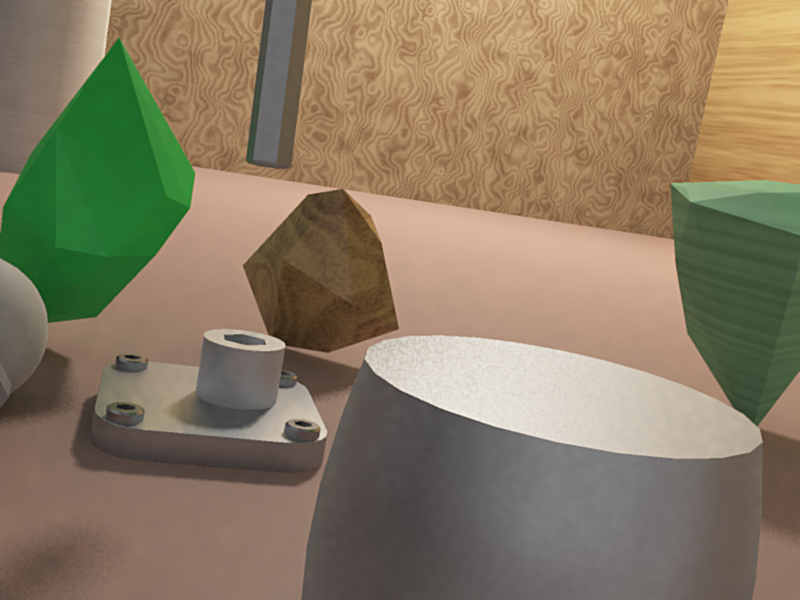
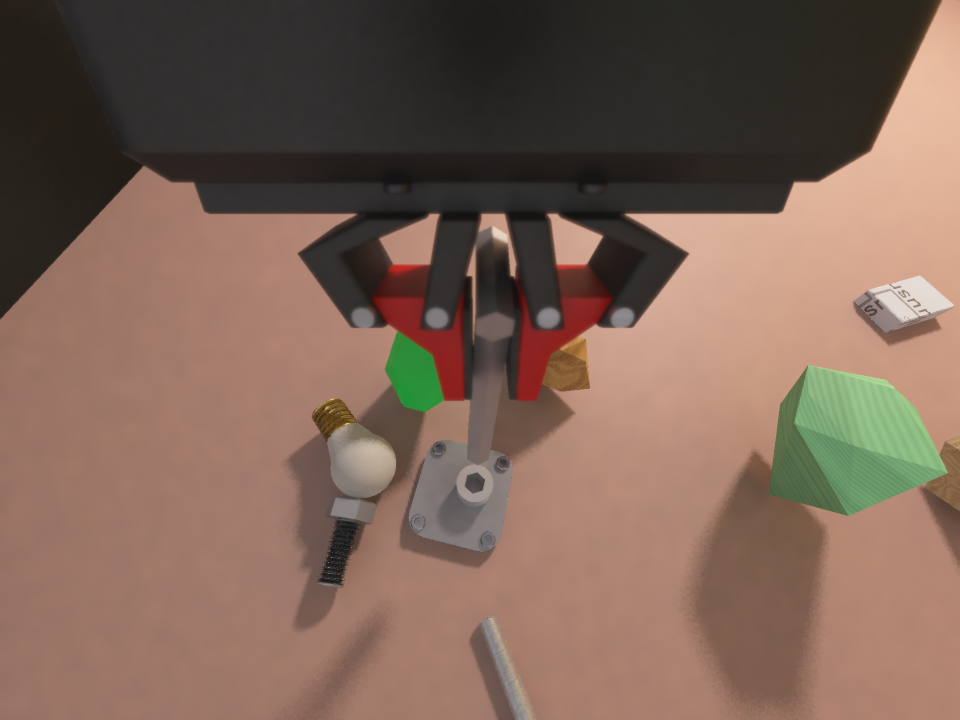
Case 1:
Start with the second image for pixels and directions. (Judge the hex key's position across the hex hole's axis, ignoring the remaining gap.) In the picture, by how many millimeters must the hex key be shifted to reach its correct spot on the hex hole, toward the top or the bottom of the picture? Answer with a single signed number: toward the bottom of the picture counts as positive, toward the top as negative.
+2.9 mm
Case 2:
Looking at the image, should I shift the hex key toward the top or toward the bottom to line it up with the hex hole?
Shift it toward the bottom of the image.
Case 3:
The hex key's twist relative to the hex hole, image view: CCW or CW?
CCW
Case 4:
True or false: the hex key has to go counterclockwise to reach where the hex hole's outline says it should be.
False.
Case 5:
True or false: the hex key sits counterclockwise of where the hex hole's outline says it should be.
True.
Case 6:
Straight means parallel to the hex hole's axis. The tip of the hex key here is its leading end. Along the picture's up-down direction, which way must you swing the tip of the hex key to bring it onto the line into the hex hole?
Upward
